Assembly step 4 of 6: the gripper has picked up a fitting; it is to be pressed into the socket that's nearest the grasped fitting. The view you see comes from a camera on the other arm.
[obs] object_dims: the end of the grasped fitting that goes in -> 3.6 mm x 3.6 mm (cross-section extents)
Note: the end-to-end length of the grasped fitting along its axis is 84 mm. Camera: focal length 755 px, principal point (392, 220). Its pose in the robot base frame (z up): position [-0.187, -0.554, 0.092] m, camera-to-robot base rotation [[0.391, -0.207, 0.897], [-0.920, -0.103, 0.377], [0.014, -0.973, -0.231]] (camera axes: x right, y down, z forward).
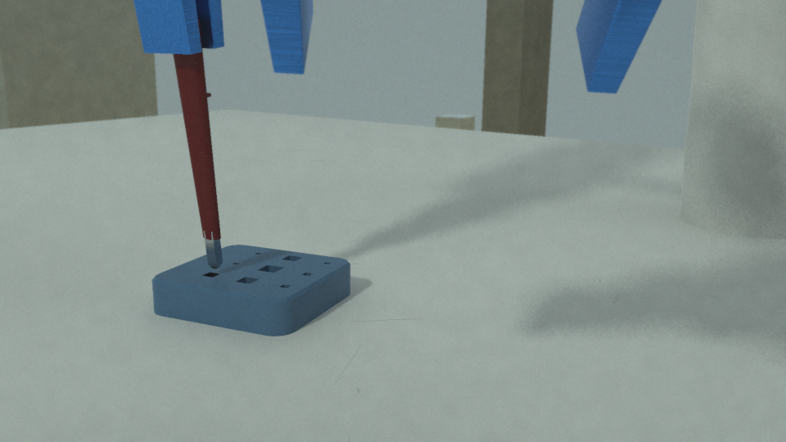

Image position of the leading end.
(216, 267)

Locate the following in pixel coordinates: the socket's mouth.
(211, 274)

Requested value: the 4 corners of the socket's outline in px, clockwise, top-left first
(202, 275), (209, 272), (219, 273), (212, 277)

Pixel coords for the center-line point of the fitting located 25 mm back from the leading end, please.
(207, 200)

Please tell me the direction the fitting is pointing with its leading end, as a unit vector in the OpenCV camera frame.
[0.04, 0.93, 0.36]

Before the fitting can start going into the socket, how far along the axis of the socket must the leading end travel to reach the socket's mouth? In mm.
2.3 mm

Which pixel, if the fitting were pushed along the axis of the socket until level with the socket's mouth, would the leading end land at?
(216, 274)

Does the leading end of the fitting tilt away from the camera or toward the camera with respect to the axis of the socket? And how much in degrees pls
6.9 degrees away

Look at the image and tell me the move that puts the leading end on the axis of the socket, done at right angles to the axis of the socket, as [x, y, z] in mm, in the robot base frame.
[-1.4, 1.1, 0.0]

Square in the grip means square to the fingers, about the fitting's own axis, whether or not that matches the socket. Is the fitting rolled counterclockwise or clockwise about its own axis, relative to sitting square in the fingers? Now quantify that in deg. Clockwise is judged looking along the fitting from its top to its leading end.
Can't tell exactly from this view: somewhere between 9.0 degrees clockwise and 34.0 degrees counterclockwise. A closer look or another angle would help.

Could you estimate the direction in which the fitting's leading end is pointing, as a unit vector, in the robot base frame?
[0.14, 0.01, -0.99]

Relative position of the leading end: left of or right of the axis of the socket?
right

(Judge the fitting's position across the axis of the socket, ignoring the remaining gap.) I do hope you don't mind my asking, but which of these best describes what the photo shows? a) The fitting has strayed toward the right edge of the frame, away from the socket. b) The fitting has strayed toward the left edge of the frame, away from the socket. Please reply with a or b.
a

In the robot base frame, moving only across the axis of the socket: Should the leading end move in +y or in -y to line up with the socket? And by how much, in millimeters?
1.1 mm +y

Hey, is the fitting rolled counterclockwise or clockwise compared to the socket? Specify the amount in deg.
Hard to tell from this view: probably between 15.0 degrees clockwise and 29.0 degrees counterclockwise. A closer look or another angle would help.

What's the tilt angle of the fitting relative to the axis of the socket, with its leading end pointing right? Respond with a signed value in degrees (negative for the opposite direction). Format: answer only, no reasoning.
4.6

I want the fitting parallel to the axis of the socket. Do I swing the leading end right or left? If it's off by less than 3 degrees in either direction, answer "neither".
left

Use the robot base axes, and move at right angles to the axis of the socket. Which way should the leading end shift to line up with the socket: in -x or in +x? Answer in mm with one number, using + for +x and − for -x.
-1.4
